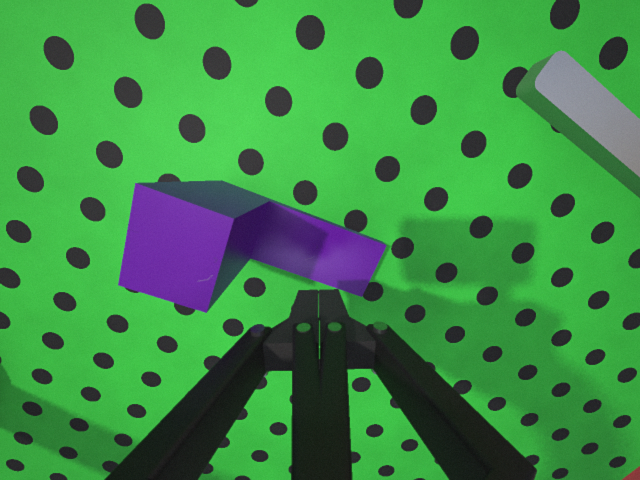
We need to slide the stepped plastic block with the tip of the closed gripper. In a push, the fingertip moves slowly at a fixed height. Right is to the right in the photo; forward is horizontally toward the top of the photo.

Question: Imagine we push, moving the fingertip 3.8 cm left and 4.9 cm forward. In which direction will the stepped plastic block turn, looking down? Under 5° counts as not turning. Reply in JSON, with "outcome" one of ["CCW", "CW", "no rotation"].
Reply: {"outcome": "CCW"}

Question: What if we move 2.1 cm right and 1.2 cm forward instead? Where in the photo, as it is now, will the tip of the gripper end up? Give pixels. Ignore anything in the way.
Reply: [363, 276]
